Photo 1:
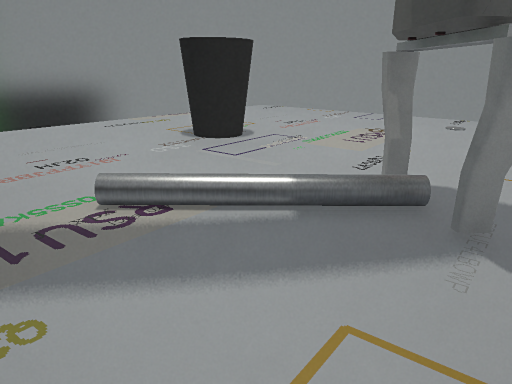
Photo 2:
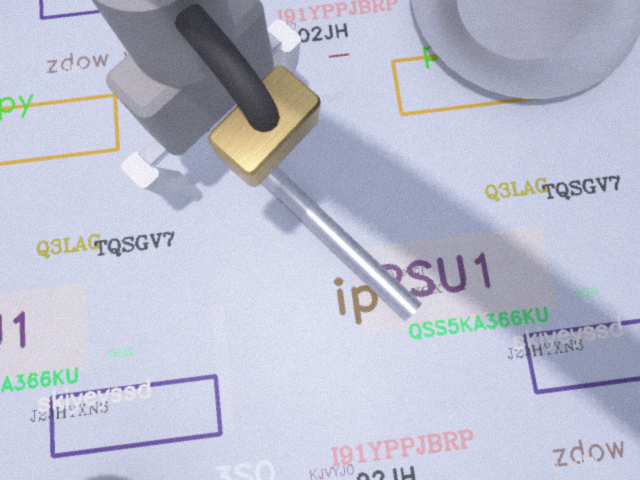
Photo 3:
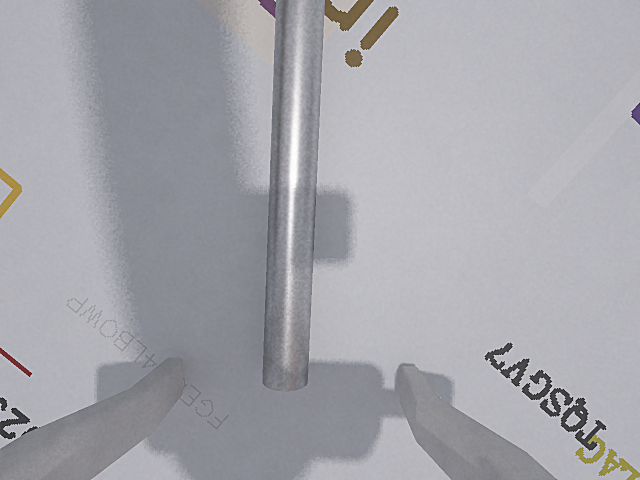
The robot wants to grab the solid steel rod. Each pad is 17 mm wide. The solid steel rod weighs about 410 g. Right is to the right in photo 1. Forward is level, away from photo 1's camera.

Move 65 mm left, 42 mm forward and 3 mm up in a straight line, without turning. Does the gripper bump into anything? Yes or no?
Yes
